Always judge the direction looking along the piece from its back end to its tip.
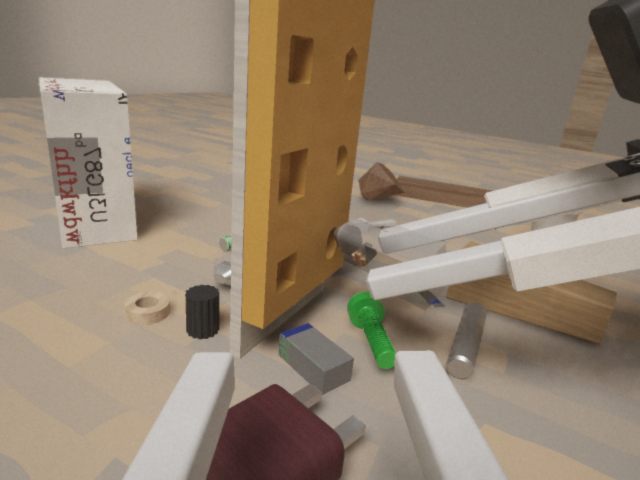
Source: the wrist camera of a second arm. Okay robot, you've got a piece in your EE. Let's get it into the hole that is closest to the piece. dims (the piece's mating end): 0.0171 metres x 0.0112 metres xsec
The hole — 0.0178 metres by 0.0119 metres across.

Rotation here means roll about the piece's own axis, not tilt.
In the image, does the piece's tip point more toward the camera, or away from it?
Away
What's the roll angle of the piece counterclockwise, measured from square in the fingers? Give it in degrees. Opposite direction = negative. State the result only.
+22
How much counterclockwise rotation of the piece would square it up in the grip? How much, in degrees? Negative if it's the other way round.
-22
